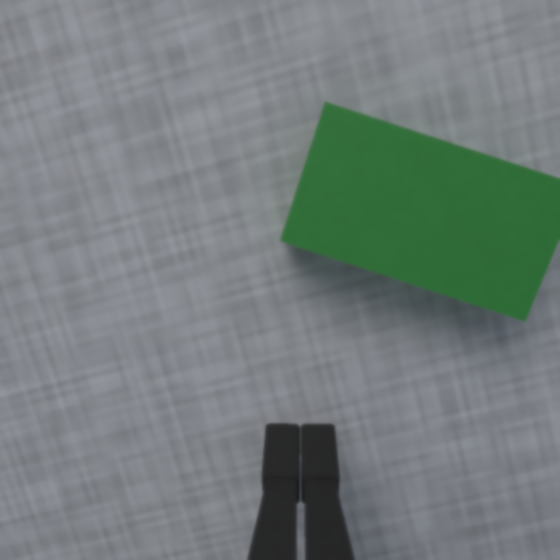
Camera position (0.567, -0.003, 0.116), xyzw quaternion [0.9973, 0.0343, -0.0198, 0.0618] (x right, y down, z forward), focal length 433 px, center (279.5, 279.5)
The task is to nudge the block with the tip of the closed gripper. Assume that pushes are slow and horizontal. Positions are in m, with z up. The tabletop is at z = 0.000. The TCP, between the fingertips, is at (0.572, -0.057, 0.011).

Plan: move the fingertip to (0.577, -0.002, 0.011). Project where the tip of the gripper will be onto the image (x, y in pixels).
(338, 223)

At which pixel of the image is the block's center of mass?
(417, 214)

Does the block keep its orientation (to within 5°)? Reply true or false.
false

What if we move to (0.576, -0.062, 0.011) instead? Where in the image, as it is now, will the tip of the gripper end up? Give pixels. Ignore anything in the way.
(316, 456)

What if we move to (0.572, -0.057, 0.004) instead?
(300, 423)
